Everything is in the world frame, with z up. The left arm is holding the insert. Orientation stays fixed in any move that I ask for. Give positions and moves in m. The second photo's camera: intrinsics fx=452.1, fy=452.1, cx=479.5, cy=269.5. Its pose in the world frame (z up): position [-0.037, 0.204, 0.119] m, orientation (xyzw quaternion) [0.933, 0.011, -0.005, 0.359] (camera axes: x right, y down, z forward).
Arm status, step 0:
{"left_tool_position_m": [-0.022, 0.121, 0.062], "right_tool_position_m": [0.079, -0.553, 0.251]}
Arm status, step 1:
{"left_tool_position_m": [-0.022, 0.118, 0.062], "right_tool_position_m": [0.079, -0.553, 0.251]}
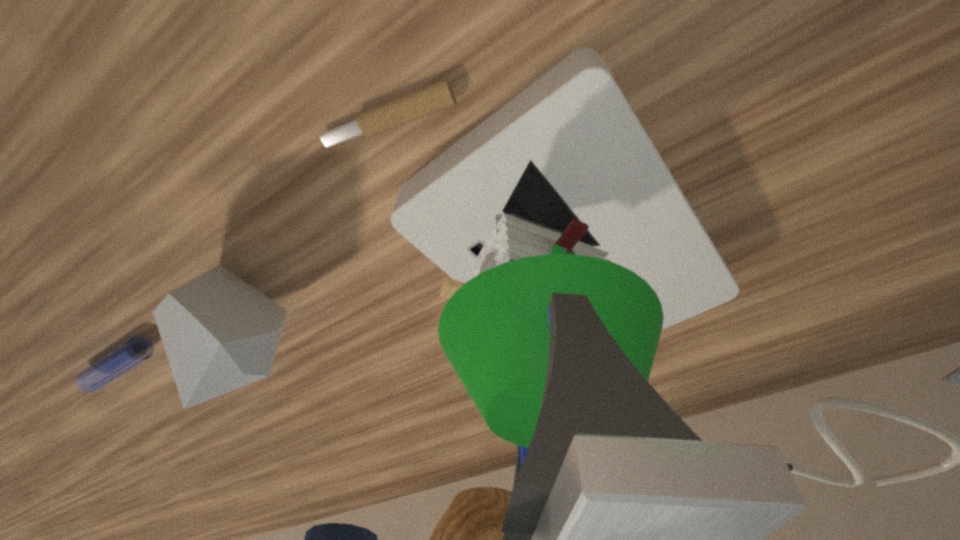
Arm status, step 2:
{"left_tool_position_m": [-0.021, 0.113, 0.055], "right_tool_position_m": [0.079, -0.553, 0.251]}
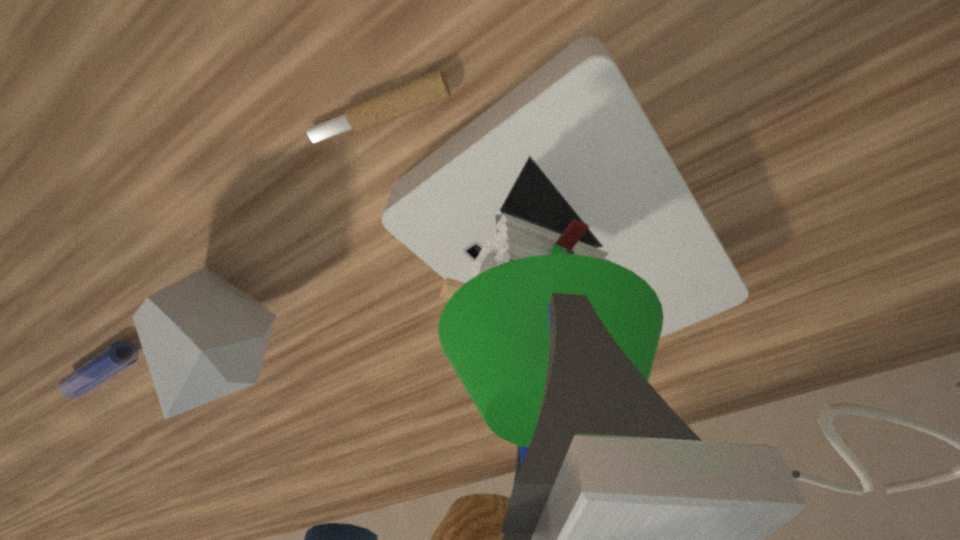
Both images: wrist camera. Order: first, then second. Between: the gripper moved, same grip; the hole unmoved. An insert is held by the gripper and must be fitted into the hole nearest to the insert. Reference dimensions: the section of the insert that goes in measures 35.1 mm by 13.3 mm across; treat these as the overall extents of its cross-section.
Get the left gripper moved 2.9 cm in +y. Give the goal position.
[-0.021, 0.142, 0.055]
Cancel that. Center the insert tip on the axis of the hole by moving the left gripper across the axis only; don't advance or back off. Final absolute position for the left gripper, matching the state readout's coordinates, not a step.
[-0.017, 0.116, 0.055]
